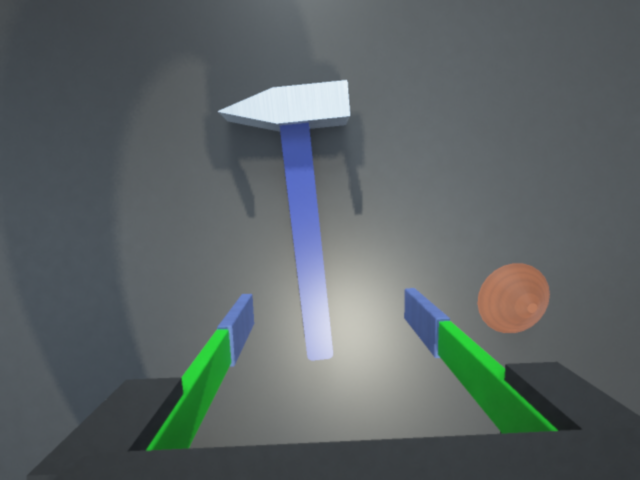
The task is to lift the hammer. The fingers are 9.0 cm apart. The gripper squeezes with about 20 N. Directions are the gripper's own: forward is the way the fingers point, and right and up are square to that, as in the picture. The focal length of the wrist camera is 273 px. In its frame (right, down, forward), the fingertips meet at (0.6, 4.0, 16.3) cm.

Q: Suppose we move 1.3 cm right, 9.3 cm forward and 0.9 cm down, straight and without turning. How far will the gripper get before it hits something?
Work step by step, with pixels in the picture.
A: Path of the gripper's tip: (329, 306) to (337, 277)
Height above the table: 10.7 cm to 1.4 cm
Nothing is in the way.
Answer: All the way
